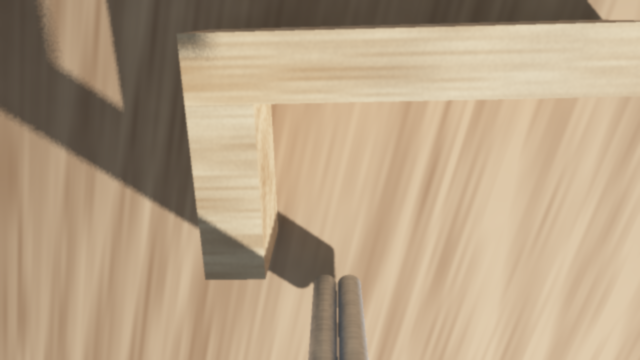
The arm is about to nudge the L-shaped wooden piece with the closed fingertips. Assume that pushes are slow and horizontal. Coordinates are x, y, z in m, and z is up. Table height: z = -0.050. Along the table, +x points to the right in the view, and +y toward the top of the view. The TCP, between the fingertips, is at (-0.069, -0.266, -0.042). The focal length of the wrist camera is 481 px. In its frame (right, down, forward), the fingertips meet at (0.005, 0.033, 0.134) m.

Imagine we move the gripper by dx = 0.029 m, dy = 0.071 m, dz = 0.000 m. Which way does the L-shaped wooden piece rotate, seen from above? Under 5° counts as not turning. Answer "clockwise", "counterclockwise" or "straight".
counterclockwise

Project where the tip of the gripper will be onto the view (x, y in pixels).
(467, 28)

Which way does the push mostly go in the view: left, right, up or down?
up

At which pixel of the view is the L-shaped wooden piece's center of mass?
(357, 96)

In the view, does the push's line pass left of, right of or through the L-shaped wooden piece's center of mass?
Right of it

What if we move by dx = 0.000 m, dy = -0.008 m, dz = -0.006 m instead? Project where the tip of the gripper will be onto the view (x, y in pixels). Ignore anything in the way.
(336, 310)
